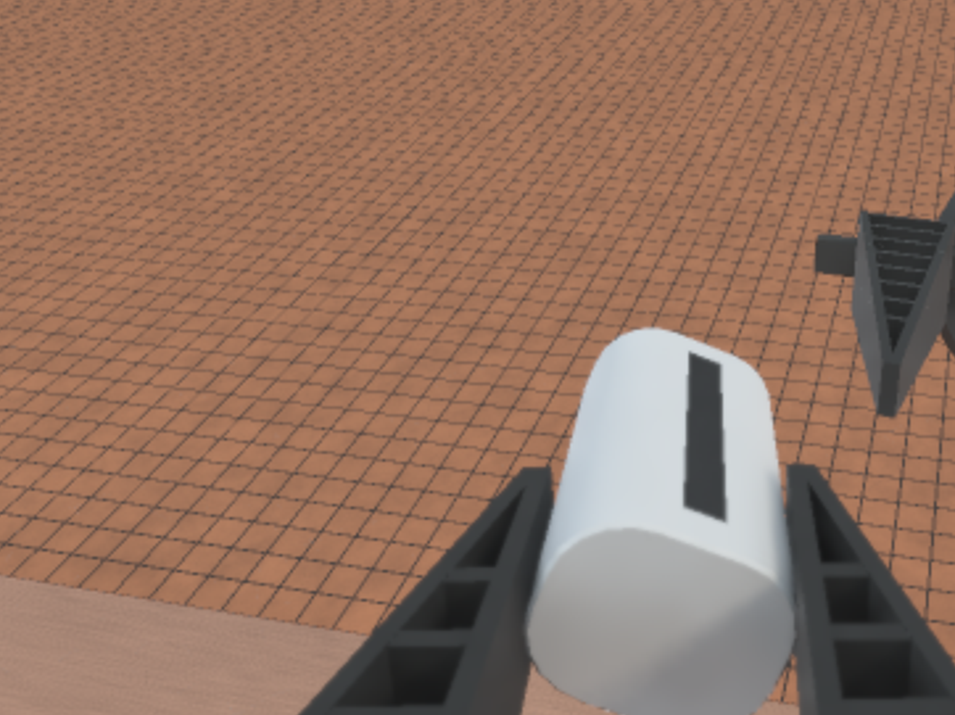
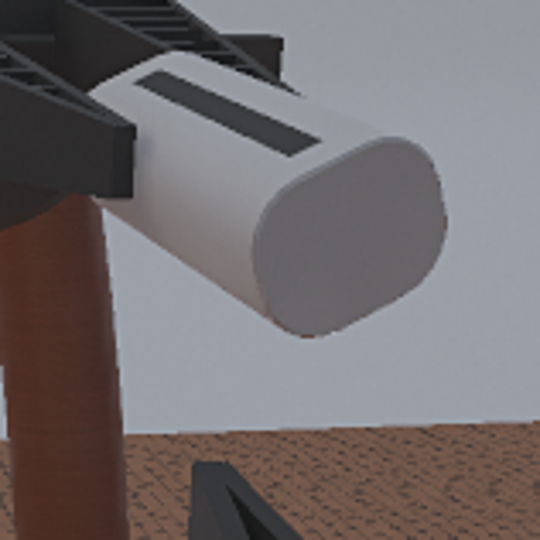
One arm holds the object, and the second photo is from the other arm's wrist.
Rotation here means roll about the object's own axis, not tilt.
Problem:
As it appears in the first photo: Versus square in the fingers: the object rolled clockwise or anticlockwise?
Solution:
clockwise
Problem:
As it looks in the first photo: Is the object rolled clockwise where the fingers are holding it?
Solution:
yes
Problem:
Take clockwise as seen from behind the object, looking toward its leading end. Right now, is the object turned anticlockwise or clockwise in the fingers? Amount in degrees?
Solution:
clockwise, 24 degrees
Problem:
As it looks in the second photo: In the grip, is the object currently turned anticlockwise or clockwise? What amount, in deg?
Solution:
anticlockwise, 24 degrees
